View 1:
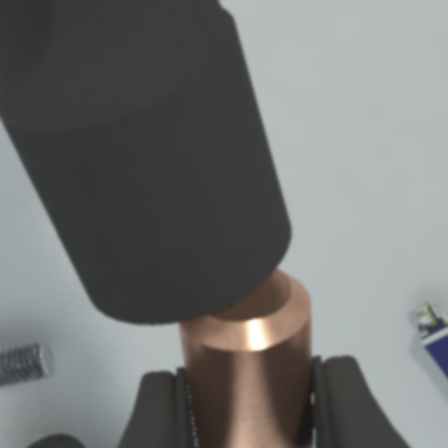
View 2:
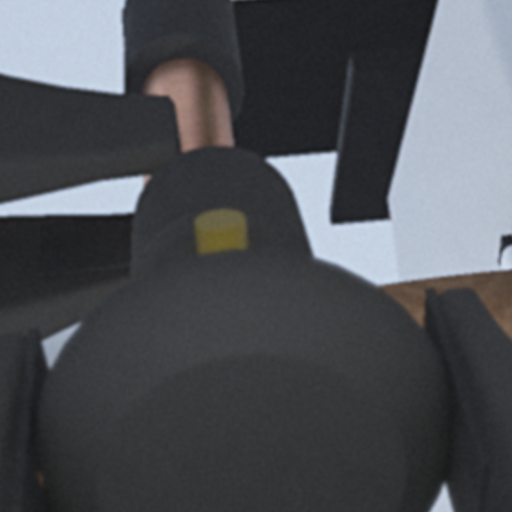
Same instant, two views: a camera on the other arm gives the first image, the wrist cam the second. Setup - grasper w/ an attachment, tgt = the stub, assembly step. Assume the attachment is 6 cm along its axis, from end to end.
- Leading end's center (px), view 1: [188, 256]
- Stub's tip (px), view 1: [242, 290]
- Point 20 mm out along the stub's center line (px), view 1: [227, 109]
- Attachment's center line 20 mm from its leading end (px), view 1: [119, 75]
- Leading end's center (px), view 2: [217, 227]
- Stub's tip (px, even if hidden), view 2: [194, 252]
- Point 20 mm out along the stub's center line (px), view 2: [201, 344]
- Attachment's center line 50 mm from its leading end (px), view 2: [244, 428]
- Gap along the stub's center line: 2.4 mm
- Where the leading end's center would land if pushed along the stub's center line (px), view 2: [216, 217]
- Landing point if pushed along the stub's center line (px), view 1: [190, 275]
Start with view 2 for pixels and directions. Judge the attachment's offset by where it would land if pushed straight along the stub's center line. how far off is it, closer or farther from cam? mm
closer, 5.5 mm
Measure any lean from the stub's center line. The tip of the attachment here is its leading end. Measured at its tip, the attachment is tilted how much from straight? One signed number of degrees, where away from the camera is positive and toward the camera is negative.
+12°
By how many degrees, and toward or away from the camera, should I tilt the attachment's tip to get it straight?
12 degrees, toward the camera.
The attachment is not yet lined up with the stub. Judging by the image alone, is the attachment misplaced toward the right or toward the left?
Toward the right
